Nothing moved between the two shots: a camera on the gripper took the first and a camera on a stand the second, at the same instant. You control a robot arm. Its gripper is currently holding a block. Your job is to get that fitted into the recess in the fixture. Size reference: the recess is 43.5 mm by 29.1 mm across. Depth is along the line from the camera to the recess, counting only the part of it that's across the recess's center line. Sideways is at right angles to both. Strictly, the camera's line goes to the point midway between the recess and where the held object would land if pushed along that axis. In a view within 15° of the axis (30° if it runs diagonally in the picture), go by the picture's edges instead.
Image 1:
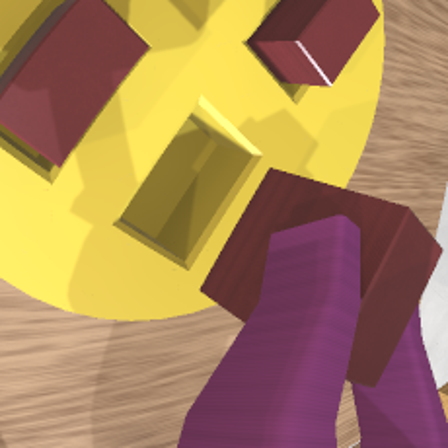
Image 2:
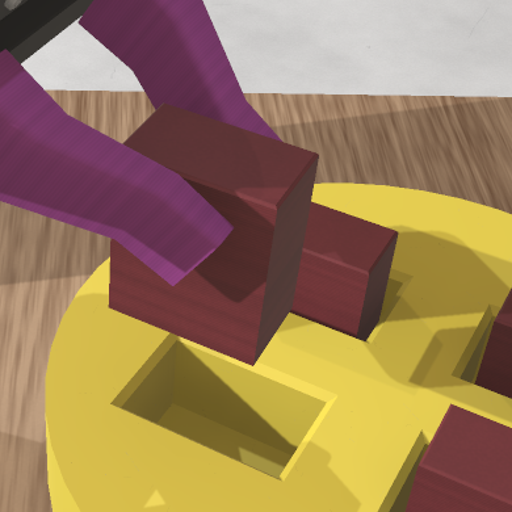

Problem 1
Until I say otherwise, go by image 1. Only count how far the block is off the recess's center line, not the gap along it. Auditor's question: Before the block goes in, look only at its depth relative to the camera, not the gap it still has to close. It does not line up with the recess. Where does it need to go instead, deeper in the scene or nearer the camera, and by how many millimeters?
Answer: Nearer the camera, 6.5 mm
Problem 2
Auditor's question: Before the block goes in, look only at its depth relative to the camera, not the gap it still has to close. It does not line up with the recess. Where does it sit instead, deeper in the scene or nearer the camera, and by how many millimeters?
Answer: Deeper in the scene, 6.5 mm
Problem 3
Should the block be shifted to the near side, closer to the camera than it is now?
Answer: Yes
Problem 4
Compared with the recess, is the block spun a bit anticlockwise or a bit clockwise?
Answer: anticlockwise
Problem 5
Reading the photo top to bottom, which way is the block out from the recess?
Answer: Toward the bottom
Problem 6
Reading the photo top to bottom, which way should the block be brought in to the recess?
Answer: Toward the top
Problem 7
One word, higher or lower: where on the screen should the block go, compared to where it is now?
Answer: higher
